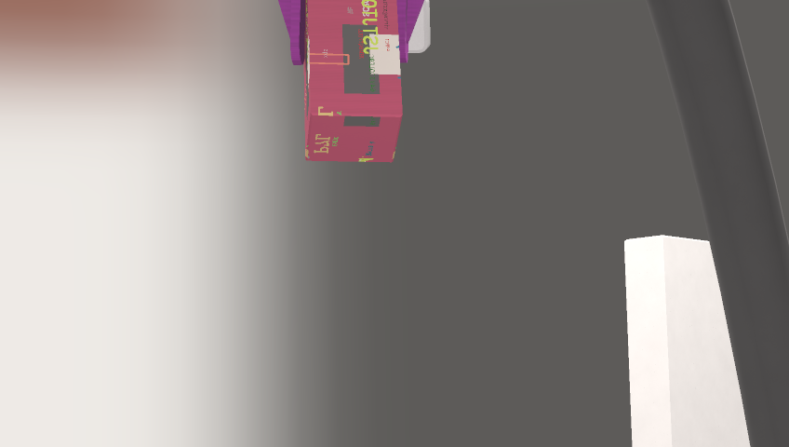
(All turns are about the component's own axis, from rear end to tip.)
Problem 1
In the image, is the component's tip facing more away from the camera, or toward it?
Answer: Toward
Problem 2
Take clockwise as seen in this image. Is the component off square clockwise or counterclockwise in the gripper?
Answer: Clockwise
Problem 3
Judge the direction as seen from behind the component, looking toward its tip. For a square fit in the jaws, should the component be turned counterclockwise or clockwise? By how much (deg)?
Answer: 11 degrees clockwise
